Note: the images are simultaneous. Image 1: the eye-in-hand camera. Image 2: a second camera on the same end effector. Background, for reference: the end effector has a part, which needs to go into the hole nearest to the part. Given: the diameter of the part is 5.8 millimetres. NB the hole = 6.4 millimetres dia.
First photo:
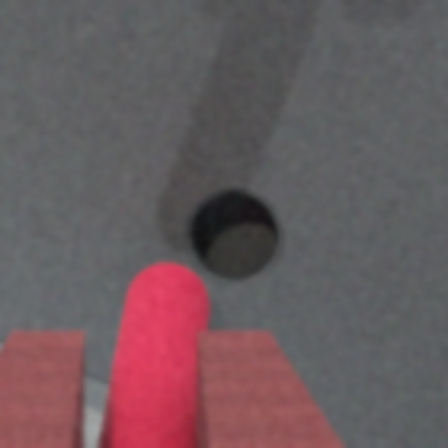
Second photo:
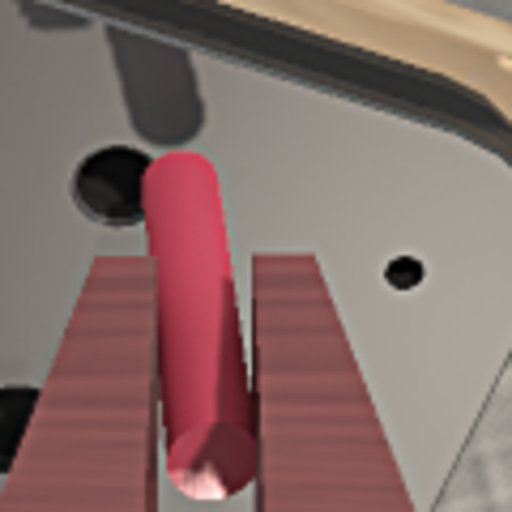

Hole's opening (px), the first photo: (234, 238)
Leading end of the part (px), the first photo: (167, 305)
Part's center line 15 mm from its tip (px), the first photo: (154, 407)
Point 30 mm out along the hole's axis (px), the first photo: (258, 447)
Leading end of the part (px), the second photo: (180, 183)
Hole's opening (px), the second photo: (117, 186)
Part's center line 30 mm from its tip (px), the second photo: (209, 427)
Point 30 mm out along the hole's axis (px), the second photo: (110, 422)
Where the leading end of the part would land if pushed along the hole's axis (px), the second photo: (179, 152)
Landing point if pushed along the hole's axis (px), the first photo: (168, 278)
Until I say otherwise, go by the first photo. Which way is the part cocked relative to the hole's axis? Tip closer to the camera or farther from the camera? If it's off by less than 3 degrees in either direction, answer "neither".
neither
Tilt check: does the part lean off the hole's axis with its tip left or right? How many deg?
Right, 3 degrees
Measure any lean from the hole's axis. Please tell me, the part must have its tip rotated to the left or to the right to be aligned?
To the left.
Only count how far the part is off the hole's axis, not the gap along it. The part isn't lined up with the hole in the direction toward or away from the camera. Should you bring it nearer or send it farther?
Nearer
